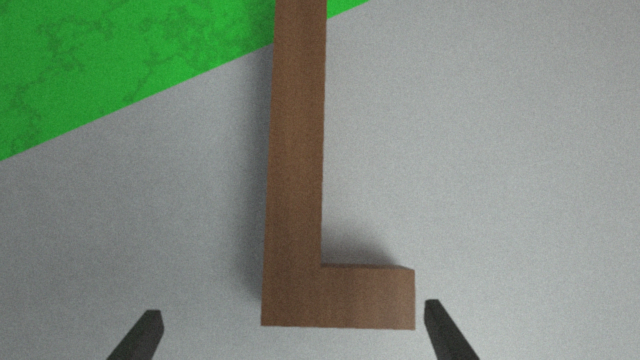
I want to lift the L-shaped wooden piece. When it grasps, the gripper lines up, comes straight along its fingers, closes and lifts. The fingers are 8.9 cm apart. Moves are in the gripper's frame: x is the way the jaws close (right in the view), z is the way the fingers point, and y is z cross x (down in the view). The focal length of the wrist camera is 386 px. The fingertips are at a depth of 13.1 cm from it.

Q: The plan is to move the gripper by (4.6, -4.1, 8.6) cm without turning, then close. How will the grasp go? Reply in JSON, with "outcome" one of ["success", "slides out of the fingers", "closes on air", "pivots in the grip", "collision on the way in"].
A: {"outcome": "collision on the way in"}

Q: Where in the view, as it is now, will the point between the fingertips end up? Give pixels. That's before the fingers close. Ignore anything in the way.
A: (387, 131)

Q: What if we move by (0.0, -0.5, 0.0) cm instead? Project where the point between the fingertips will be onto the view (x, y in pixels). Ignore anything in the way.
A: (292, 303)

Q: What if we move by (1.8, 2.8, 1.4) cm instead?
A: (344, 344)

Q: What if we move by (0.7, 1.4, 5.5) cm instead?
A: (315, 259)
